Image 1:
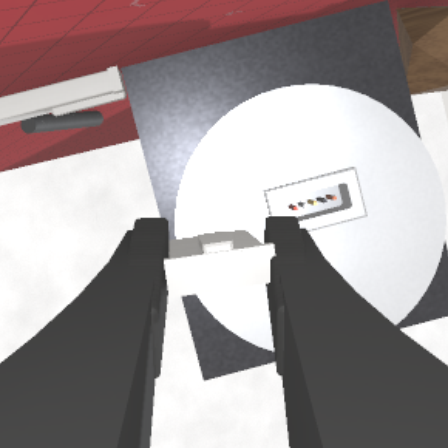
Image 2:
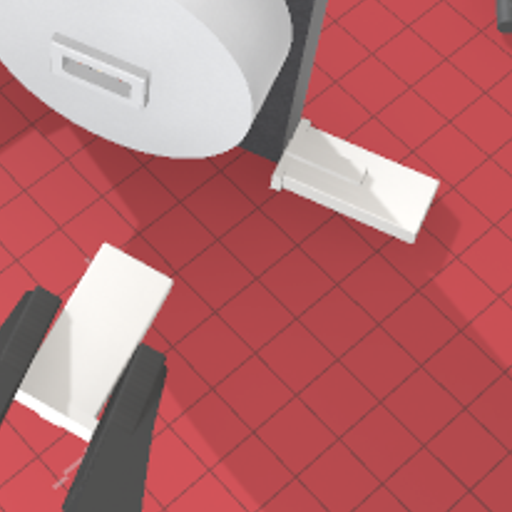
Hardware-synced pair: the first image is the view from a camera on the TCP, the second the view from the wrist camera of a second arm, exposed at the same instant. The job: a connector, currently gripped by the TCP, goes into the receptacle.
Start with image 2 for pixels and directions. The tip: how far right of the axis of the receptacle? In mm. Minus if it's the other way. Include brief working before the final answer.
Tip at [137, 266], receptacle at [96, 77]
Gap along the axis ≈ 30.1 mm
Pushed straight in, it lands at [212, 125]
Its miss has a component of 124.9 px right
Scale that way ≈ 5.73 px/mm
Offset = 124.9 / 5.73 = 21.8 mm
Answer: 21.8

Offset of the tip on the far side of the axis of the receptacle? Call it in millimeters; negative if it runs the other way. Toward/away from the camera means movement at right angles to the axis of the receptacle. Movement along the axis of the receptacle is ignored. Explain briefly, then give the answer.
Tip at [137, 266], receptacle at [96, 77]
Gap along the axis ≈ 30.1 mm
Pushed straight in, it lands at [212, 125]
Its miss has a component of 15.1 px closer to the camera
Scale that way ≈ 2.85 px/mm
Offset = 15.1 / 2.85 = 5.3 mm
Answer: -5.3

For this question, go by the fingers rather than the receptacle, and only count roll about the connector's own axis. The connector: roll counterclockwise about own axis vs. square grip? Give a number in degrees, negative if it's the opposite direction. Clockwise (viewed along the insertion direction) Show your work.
Across its tip, its midline runs from [102, 246] to [172, 285]
Square in the fingers, that would run from [103, 244] to [171, 287]
So it's rolled about 7° counterclockwise
Answer: 7

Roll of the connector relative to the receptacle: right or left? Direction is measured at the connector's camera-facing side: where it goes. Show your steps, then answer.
Across its tip, its midline runs from [102, 246] to [172, 285]
Matched to the receptacle, that would run from [102, 248] to [172, 283]
So it's rolled about 6° right
Answer: Right

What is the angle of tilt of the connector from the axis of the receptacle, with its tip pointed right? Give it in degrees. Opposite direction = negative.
2

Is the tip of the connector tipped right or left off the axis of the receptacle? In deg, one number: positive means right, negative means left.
2
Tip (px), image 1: [208, 248]
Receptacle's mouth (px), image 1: [316, 203]
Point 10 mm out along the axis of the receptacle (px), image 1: [323, 205]
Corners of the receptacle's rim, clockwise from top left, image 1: [279, 199], [346, 182], [352, 207], [285, 224]
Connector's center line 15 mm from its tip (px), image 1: [214, 258]
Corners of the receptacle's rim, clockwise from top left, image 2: [61, 54], [131, 84], [130, 99], [61, 70]
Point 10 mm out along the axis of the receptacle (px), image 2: [70, 120]
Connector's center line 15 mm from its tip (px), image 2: [93, 339]
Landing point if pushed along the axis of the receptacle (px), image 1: [205, 234]

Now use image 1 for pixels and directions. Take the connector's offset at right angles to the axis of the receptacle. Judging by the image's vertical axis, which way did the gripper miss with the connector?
Down

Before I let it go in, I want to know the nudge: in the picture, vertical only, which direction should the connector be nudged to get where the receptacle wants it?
Up
